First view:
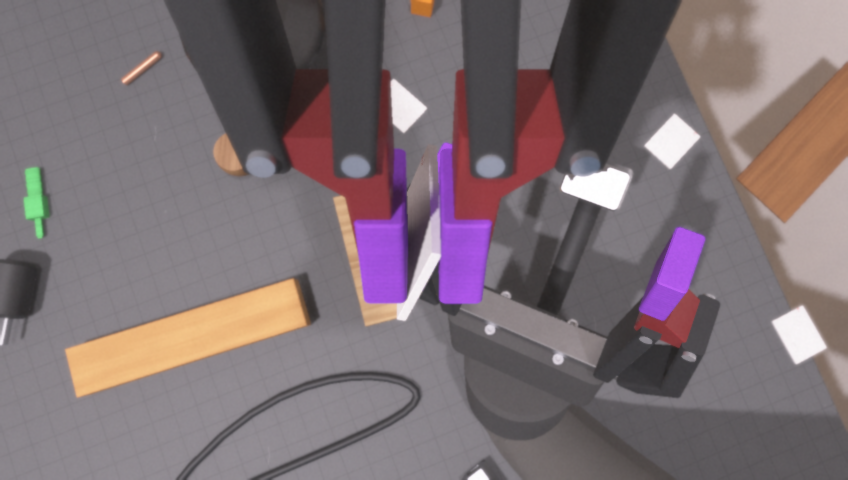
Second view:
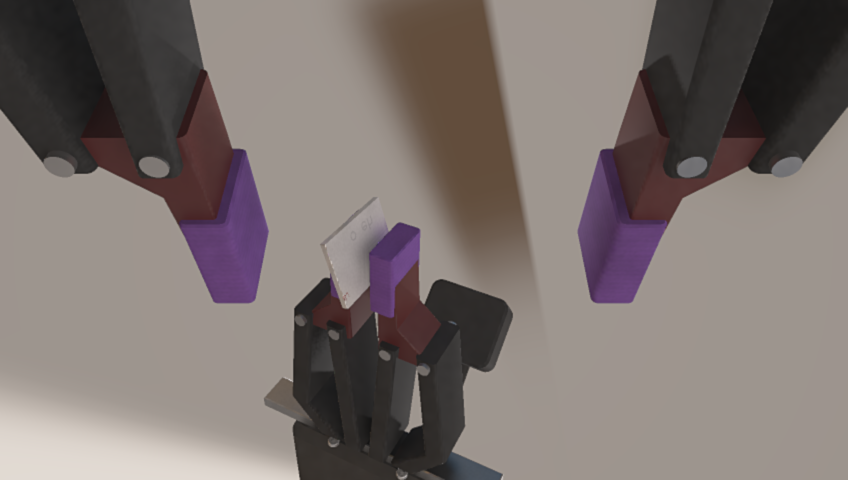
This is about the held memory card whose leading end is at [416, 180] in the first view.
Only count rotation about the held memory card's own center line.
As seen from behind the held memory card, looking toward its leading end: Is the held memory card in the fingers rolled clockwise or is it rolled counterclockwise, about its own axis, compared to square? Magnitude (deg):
18° clockwise
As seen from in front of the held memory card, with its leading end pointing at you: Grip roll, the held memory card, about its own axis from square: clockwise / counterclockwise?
counterclockwise
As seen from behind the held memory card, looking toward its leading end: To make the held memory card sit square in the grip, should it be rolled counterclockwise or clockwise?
counterclockwise
